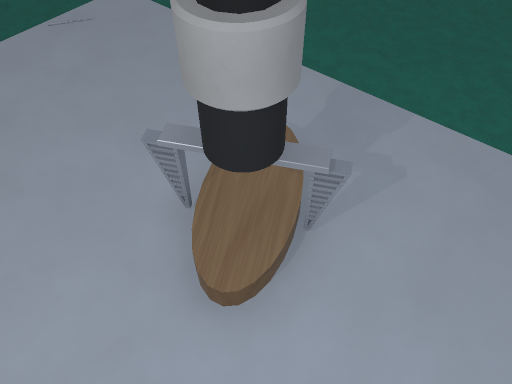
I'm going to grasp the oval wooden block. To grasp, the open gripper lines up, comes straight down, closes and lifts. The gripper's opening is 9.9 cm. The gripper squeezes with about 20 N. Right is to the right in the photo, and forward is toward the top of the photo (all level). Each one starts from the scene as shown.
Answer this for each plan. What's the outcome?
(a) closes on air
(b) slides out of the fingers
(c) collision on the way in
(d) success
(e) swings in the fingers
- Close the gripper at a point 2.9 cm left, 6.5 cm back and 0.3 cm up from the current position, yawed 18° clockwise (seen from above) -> b
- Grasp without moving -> d
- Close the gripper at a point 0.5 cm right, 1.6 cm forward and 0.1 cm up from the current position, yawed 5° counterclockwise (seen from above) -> d
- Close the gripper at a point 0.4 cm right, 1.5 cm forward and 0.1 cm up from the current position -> d
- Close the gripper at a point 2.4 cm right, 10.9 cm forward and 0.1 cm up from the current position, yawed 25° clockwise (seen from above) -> b
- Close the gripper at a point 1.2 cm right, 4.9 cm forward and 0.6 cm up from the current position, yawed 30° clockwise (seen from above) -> c
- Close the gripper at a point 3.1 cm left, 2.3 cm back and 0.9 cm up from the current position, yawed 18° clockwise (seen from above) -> c
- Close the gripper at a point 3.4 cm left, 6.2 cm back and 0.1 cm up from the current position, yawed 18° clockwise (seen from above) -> b
